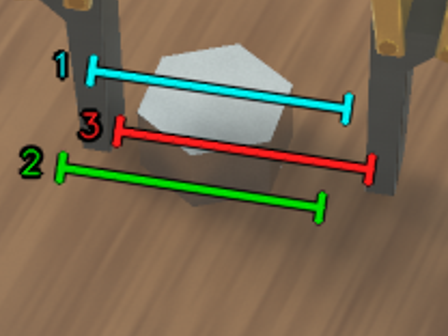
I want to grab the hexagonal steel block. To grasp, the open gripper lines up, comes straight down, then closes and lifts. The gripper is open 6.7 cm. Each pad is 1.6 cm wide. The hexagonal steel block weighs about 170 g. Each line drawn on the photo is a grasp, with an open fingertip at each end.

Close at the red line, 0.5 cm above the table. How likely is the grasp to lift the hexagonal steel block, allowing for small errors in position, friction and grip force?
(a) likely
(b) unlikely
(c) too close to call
a
